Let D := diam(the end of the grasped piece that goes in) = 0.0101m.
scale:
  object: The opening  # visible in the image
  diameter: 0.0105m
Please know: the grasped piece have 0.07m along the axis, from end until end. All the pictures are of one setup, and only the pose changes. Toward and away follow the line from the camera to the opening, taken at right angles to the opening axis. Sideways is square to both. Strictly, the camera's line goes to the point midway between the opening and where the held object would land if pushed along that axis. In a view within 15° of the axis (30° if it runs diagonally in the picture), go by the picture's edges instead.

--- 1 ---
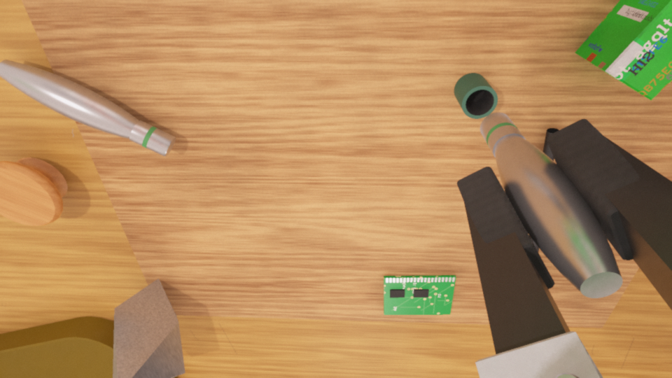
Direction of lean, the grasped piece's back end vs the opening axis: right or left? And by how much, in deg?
0 deg
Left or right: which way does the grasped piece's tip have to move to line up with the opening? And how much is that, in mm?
0 mm
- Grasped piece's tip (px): [494, 125]
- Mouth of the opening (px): [479, 102]

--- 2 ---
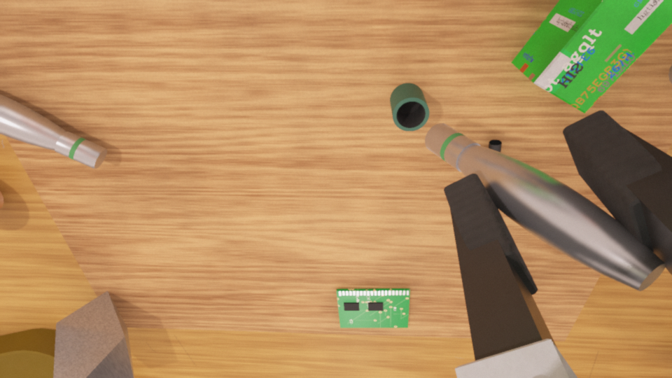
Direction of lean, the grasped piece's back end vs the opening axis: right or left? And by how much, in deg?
27 deg right
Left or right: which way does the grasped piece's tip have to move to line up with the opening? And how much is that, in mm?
6 mm left
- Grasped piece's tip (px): [436, 136]
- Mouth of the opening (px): [410, 114]

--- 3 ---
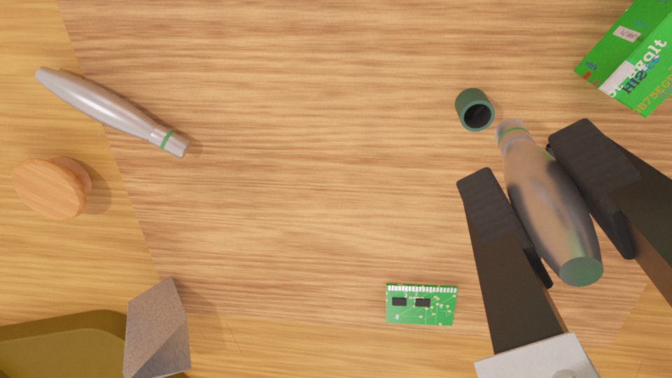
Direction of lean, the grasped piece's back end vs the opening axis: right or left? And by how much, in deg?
2 deg left
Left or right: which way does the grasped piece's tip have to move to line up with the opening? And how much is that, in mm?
7 mm left
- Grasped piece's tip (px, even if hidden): [509, 132]
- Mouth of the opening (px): [477, 116]

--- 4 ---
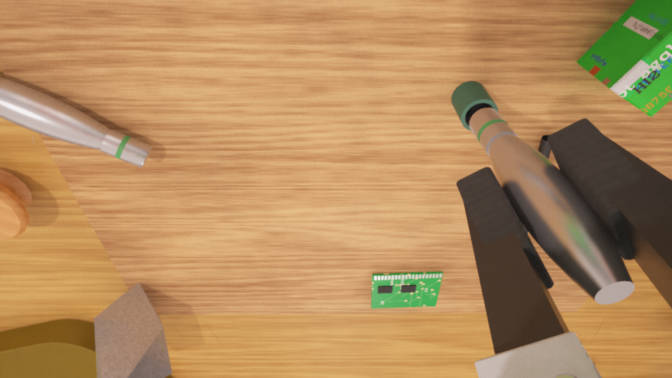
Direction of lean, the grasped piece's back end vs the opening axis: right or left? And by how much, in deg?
3 deg right
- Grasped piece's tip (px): [483, 120]
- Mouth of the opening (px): [479, 115]

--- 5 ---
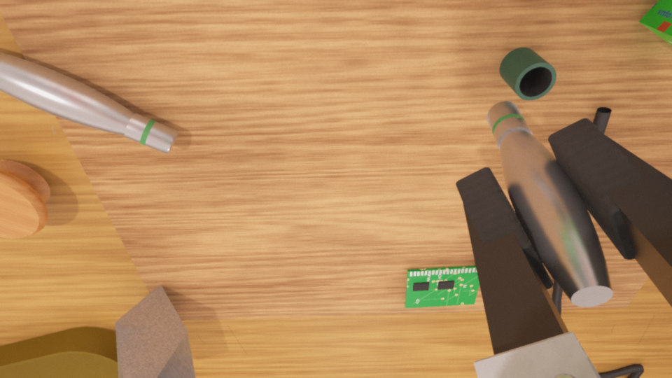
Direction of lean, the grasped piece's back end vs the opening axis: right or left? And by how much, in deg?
6 deg left
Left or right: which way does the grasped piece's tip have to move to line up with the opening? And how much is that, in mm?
14 mm right
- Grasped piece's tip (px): [502, 114]
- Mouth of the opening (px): [535, 82]
